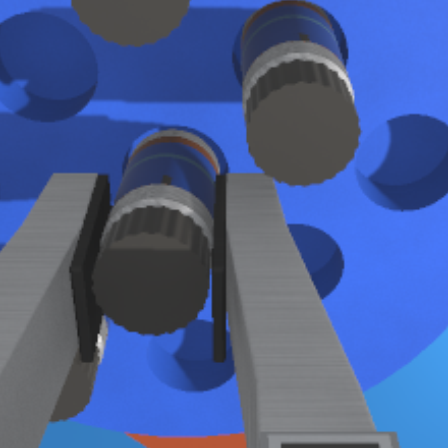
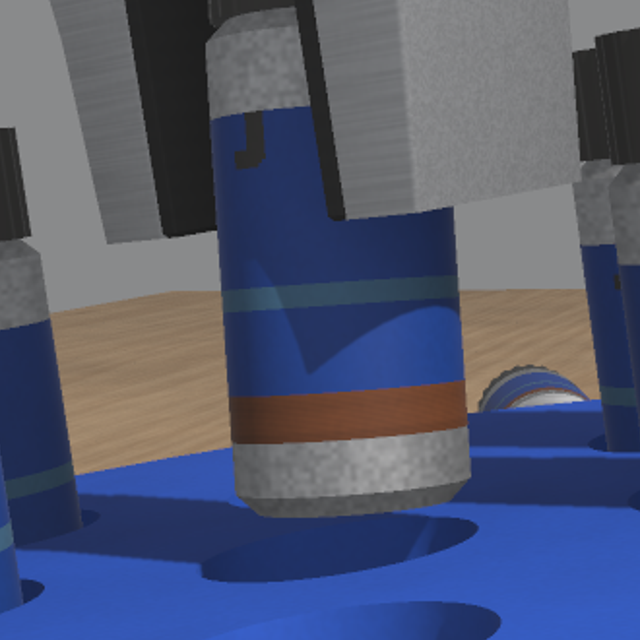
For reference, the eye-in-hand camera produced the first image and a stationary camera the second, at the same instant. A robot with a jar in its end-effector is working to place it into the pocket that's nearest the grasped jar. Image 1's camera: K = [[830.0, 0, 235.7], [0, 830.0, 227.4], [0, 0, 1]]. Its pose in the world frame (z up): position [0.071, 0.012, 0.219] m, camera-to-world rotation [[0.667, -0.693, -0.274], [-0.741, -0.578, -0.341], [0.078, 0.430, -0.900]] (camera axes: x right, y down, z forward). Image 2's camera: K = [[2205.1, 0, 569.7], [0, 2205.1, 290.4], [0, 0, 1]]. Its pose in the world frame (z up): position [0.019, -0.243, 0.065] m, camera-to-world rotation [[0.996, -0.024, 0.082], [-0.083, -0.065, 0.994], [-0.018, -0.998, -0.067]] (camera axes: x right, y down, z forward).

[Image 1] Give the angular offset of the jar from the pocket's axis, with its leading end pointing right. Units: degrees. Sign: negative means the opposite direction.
+1

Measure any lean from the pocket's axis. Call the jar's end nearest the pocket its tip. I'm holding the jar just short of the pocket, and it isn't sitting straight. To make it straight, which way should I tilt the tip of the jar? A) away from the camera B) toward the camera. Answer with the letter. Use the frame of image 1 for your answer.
B

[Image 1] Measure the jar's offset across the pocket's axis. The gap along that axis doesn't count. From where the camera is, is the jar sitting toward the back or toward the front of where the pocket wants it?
front

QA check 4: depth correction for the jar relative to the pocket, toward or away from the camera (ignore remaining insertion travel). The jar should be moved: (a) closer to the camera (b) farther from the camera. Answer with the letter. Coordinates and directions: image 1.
b

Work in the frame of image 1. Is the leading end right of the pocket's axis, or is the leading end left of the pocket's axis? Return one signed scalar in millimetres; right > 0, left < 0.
-0.5
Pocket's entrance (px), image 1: (175,174)
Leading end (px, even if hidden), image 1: (174,170)
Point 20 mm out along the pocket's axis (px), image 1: (170,214)
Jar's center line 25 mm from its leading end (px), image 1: (165,212)
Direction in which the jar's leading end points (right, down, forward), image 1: [0.01, -0.42, 0.91]
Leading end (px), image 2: (355,506)
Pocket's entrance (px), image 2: (338,547)
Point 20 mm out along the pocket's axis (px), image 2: (307,336)
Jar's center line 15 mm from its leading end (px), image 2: (344,346)
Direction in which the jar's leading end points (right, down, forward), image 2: [0.07, 1.00, 0.00]
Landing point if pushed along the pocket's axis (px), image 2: (360,541)
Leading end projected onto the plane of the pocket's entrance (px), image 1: (175,164)

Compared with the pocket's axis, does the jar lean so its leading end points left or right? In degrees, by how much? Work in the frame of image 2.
4 degrees left
